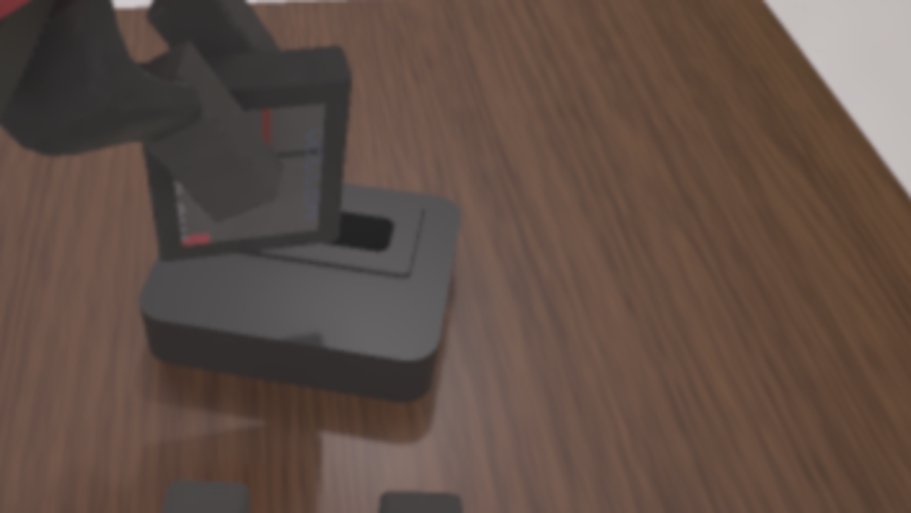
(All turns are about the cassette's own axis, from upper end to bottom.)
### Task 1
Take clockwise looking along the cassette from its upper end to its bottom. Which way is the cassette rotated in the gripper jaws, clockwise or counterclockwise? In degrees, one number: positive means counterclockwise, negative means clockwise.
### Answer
18
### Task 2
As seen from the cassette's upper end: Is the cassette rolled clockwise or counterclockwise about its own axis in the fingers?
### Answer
counterclockwise
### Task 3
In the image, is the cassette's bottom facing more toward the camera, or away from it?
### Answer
away
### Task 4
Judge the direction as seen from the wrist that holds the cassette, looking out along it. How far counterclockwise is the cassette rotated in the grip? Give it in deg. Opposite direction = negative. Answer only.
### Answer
18
